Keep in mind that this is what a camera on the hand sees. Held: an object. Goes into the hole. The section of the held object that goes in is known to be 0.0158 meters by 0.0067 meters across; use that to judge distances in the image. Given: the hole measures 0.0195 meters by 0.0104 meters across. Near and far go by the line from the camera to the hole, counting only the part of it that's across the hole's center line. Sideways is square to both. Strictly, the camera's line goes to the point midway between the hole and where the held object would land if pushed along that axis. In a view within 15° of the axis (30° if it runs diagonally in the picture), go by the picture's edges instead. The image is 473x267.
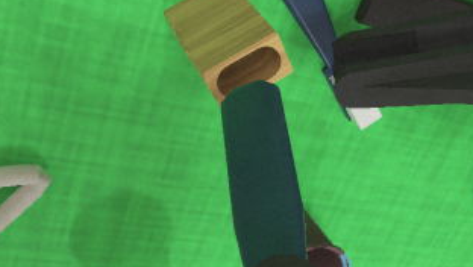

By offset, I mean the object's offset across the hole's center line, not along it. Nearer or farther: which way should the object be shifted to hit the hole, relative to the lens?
Farther
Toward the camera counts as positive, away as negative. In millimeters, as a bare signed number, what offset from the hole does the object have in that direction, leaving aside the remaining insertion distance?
6.1
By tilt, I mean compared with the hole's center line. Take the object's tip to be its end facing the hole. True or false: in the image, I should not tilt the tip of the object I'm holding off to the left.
False
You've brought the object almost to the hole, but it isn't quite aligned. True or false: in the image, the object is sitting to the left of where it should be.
True
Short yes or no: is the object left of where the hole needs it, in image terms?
Yes
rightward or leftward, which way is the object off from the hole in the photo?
leftward
